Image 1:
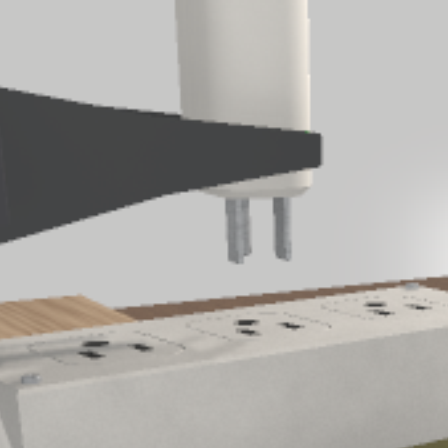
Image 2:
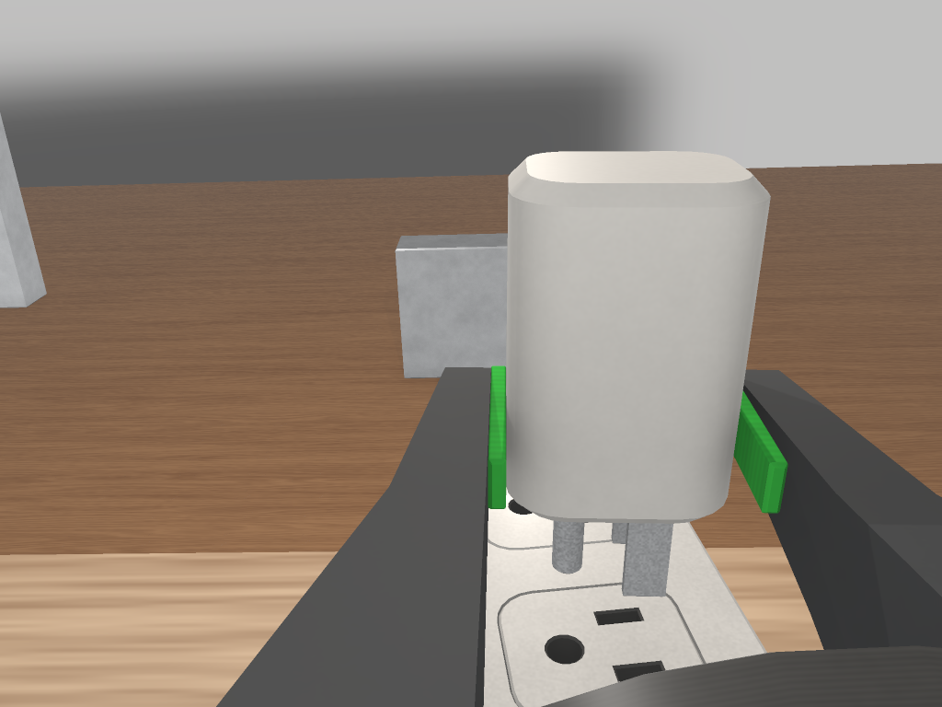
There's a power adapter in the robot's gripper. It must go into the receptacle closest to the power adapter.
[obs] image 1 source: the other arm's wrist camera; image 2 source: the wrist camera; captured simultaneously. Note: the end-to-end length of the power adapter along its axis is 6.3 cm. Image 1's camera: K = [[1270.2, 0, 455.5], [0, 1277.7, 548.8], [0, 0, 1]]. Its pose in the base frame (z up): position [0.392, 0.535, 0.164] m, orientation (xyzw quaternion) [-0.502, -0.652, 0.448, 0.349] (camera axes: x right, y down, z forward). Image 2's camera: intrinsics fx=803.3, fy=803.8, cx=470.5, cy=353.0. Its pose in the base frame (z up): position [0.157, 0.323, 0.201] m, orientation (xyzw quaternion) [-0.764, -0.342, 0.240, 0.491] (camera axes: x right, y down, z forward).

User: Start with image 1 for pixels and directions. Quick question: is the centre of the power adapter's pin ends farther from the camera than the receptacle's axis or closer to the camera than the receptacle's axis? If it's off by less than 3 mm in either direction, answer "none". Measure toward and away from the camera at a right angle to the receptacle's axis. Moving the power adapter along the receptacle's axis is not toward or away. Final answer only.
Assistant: none

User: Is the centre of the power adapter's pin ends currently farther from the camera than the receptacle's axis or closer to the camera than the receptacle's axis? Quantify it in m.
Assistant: closer, 0.0005 m

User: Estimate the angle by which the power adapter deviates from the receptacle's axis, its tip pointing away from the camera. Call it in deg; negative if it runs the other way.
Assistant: 1

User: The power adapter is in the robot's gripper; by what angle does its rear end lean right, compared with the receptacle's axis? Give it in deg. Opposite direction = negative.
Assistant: 1

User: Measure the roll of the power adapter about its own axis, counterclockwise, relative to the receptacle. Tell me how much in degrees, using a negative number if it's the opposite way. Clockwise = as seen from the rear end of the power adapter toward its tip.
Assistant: -8
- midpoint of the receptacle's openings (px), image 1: (258, 325)
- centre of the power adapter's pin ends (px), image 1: (251, 257)
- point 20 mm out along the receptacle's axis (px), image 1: (254, 246)
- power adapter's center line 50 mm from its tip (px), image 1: (242, 42)
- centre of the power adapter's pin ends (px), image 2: (604, 566)
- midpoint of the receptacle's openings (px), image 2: (599, 645)
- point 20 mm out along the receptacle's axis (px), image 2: (603, 548)
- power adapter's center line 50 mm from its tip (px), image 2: (626, 263)
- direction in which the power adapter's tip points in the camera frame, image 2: [0.01, 0.91, 0.40]
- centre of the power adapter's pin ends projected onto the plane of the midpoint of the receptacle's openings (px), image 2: (600, 650)
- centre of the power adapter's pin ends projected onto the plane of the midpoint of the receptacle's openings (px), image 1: (254, 326)
